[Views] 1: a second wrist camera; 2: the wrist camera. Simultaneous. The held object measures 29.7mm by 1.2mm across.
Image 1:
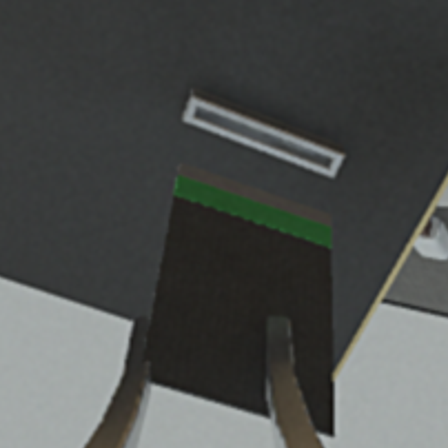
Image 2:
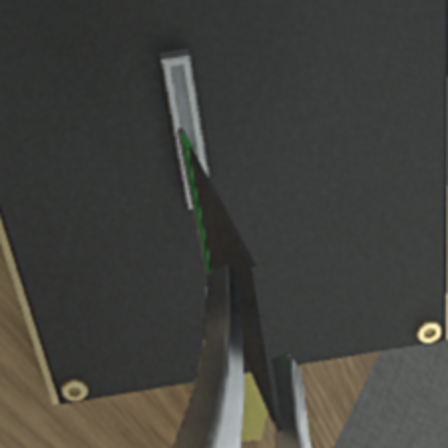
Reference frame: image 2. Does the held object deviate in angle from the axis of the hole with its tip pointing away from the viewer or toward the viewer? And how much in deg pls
Away, 1°
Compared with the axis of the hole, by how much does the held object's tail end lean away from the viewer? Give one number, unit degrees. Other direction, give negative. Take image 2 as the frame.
-1
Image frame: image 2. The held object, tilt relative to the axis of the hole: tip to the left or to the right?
Left
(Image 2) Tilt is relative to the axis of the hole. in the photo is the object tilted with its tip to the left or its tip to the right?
left
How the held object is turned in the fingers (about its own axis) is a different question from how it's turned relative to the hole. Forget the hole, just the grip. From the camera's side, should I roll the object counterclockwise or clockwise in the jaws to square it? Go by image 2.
counterclockwise
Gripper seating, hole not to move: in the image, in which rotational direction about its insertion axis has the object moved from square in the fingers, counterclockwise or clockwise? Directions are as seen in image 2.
Clockwise
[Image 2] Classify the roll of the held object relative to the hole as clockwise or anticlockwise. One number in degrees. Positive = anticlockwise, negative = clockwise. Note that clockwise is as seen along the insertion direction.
+1
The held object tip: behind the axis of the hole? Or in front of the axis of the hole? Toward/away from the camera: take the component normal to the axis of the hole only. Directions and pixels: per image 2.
Behind
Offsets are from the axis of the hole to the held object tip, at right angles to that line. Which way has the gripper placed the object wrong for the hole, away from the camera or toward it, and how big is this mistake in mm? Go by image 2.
Away from the camera, 2.0 mm.
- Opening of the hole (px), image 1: [264, 138]
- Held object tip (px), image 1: [256, 191]
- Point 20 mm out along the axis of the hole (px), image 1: [264, 180]
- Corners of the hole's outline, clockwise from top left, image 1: [197, 107], [334, 159], [329, 169], [193, 116]
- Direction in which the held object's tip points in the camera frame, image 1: [0.06, -0.66, 0.75]
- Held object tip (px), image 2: [194, 201]
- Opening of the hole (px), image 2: [188, 137]
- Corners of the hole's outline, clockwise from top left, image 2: [171, 67], [182, 65], [204, 200], [194, 202]
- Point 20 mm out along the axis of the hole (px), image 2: [194, 175]
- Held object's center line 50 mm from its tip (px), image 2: [260, 340]
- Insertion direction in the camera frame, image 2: [-0.10, -0.55, 0.83]
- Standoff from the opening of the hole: 27.5 mm
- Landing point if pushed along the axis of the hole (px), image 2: [186, 146]
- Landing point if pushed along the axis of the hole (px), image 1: [257, 131]
